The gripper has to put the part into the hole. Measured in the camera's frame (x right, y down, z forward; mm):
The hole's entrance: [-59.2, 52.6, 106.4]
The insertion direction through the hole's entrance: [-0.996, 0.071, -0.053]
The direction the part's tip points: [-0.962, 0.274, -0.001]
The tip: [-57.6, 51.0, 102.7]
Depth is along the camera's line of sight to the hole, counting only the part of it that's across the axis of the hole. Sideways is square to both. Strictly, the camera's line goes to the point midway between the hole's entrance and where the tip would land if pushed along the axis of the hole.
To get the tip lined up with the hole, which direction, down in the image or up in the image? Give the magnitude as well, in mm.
0 mm
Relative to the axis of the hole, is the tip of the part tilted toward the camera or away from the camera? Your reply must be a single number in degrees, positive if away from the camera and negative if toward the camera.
8
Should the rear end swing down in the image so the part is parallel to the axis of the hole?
Yes
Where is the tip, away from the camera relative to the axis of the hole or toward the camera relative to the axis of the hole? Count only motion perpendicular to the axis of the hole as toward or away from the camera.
Toward
